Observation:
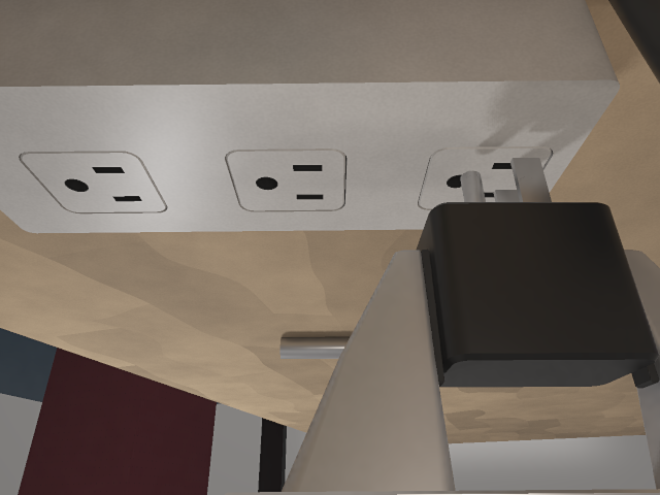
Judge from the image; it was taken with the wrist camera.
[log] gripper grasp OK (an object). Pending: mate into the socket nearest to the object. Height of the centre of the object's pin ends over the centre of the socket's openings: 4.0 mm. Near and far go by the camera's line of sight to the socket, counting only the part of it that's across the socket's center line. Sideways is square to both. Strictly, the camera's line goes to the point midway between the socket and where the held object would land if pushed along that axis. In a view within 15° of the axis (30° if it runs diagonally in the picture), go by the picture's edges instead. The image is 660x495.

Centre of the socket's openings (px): (480, 181)
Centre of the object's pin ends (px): (494, 175)
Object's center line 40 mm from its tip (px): (527, 333)
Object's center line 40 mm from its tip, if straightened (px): (527, 333)
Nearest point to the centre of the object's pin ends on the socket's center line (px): (482, 193)

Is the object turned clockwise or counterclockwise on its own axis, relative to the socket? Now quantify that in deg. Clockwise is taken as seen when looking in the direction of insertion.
Clockwise, 1°

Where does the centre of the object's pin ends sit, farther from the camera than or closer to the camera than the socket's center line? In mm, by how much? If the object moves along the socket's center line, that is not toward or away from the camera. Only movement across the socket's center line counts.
Closer, 7 mm

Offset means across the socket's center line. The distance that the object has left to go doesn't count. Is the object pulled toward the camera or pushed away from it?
pulled

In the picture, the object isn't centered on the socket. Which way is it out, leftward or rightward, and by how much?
Rightward, 4 mm

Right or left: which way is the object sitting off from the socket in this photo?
right
